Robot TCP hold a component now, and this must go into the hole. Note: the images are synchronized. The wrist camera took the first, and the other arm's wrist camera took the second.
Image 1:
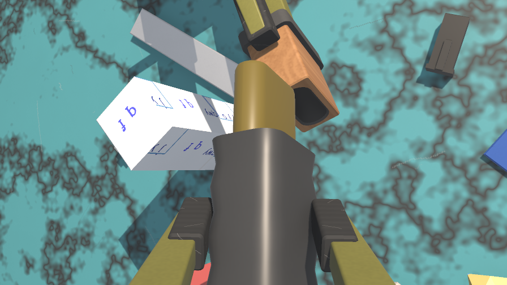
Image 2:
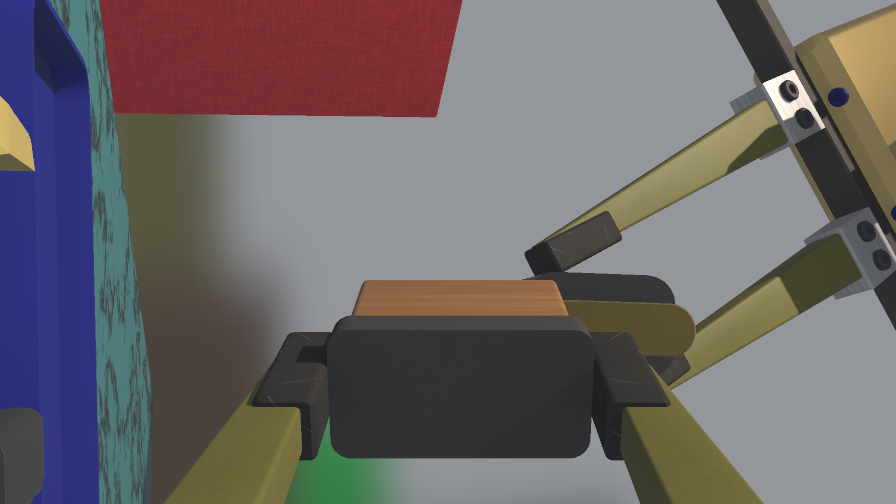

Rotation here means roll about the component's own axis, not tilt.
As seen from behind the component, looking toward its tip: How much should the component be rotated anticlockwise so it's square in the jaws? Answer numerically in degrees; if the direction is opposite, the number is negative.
-29
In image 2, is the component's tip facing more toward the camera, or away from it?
toward
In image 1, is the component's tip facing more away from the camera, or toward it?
away
